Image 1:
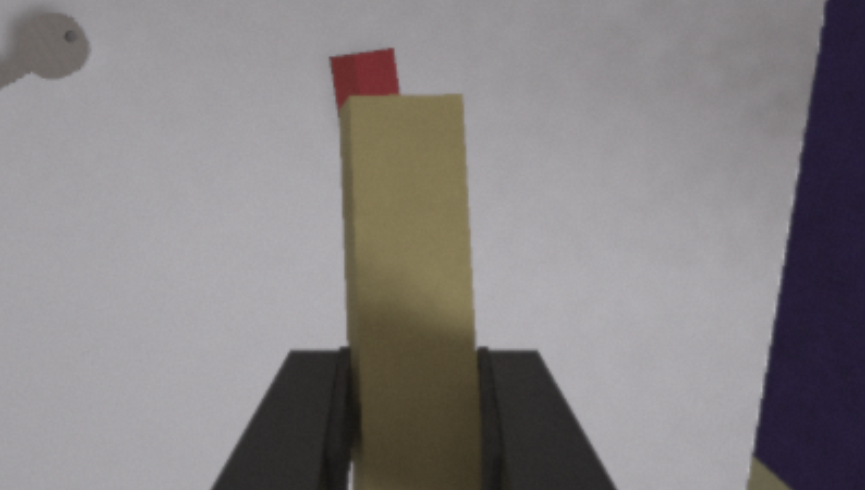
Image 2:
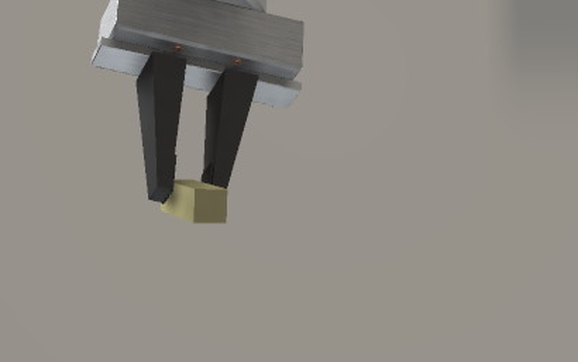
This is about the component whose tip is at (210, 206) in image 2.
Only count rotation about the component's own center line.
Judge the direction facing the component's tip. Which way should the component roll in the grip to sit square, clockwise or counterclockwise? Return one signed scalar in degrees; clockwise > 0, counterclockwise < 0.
10.4
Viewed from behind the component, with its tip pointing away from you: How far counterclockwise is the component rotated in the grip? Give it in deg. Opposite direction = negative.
-10.4
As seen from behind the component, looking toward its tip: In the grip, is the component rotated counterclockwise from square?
No
